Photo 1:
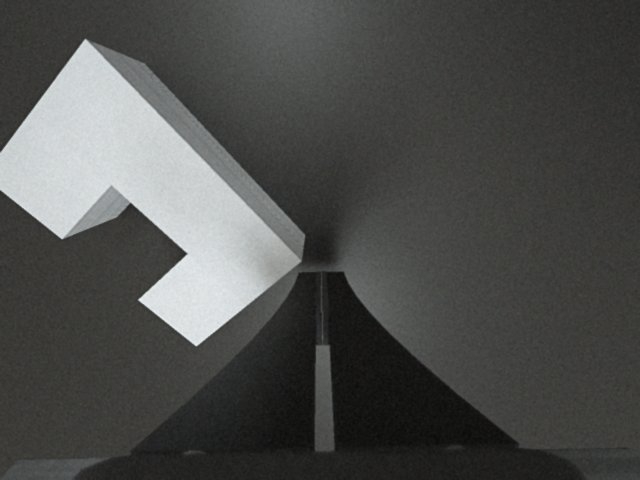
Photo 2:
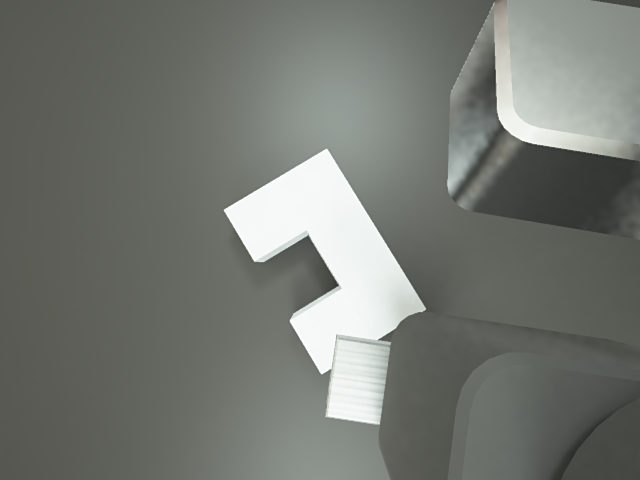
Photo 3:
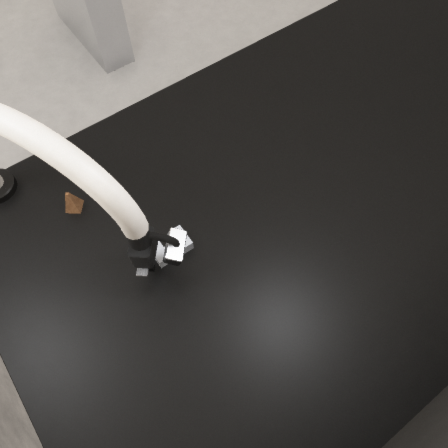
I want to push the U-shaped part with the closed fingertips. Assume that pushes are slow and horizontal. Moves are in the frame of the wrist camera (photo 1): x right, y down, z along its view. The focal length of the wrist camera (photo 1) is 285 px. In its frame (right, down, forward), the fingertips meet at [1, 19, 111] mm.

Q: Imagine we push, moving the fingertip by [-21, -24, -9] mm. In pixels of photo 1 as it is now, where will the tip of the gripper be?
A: [263, 225]

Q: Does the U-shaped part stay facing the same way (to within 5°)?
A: No.

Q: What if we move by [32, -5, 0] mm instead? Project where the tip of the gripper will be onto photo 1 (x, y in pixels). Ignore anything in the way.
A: [404, 275]

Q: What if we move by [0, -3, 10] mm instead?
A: [321, 277]

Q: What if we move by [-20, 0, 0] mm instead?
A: [270, 288]

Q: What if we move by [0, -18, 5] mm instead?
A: [321, 241]

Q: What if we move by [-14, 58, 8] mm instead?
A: [286, 423]

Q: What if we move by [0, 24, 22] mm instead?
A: [321, 331]
